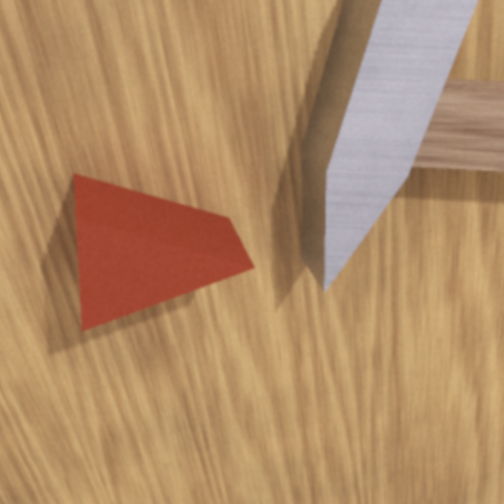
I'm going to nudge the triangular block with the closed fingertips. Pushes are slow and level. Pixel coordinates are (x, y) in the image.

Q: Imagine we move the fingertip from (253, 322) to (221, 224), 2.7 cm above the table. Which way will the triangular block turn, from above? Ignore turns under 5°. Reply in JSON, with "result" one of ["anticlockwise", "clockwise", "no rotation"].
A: {"result": "anticlockwise"}
